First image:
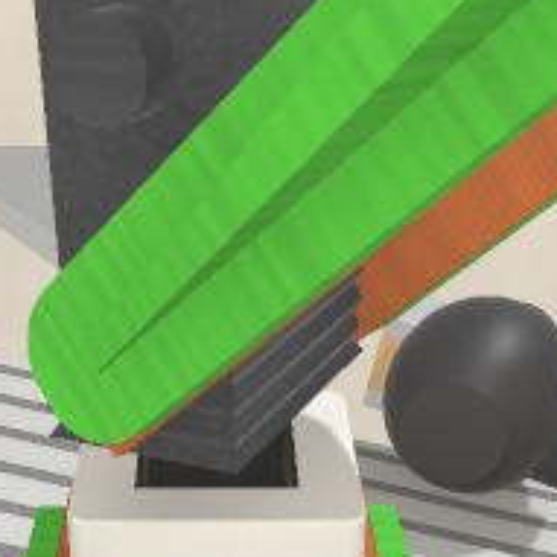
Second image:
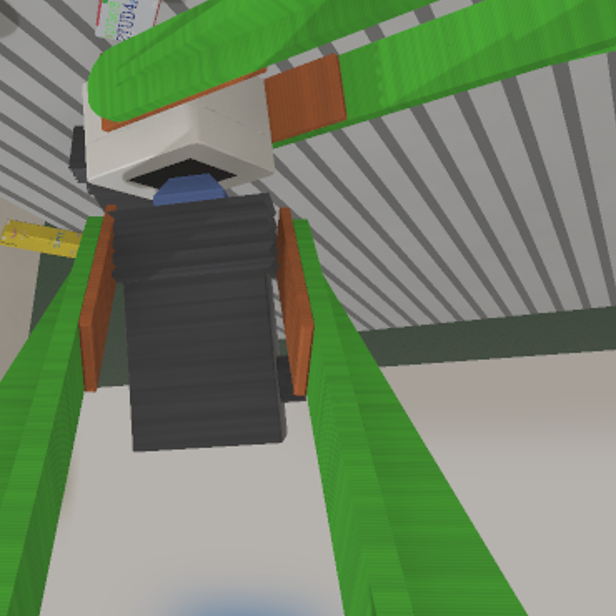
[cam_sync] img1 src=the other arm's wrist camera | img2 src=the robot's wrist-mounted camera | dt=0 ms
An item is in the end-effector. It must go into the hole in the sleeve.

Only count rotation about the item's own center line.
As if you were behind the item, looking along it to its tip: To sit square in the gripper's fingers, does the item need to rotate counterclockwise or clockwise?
clockwise
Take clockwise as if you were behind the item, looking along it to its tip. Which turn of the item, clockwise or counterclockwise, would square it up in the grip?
clockwise
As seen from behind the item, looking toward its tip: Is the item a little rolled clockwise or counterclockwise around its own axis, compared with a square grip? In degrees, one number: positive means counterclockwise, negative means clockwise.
10
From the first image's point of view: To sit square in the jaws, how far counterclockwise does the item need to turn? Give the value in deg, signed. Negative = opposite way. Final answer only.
-10
